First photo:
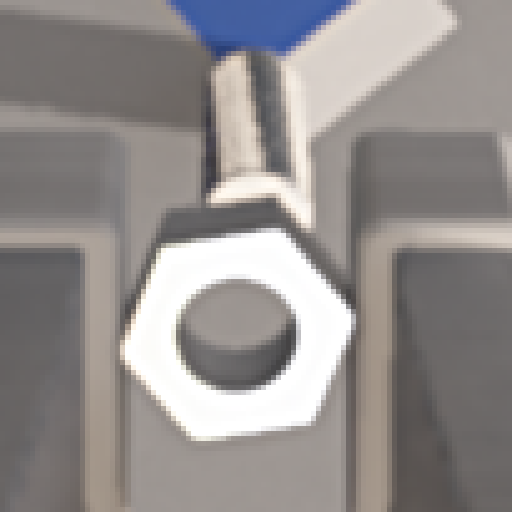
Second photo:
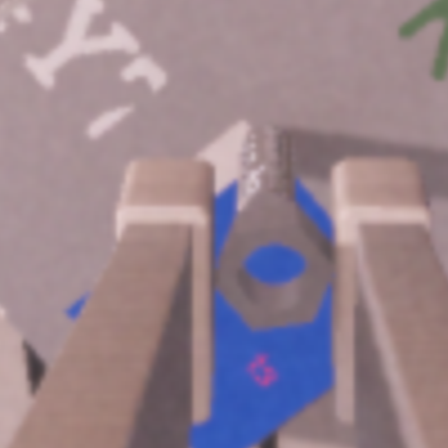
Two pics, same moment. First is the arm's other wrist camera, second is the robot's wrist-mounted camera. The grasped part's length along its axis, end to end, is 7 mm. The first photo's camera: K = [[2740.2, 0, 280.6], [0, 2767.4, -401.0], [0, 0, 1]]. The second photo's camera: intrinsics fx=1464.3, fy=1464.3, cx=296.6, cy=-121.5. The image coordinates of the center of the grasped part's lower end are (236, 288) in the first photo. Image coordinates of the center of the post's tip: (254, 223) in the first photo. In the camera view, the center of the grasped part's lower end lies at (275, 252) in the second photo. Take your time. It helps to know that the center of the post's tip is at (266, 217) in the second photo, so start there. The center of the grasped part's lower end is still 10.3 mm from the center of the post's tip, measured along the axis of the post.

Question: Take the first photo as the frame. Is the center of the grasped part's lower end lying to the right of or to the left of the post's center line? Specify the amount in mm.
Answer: 1.3 mm left

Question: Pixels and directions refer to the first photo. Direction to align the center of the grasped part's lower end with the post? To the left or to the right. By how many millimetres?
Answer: 1.3 mm right

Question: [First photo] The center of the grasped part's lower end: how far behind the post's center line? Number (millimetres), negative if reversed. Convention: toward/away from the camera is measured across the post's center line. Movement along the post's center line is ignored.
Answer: 0.0

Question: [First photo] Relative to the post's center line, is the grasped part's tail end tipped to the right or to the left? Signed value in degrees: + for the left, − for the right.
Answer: -1

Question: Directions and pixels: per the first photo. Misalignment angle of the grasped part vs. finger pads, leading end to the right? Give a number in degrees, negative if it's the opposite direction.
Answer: -1
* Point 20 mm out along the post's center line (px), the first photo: (255, 356)
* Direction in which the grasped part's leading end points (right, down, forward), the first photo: [-0.02, -0.19, 0.98]
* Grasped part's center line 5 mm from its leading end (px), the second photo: (275, 270)
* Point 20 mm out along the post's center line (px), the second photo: (264, 289)
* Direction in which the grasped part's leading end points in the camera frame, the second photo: [0.00, -0.19, 0.98]
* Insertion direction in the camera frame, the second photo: [-0.01, -0.19, 0.98]
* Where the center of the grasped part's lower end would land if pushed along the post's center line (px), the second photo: (275, 217)
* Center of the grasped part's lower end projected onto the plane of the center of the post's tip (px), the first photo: (236, 223)
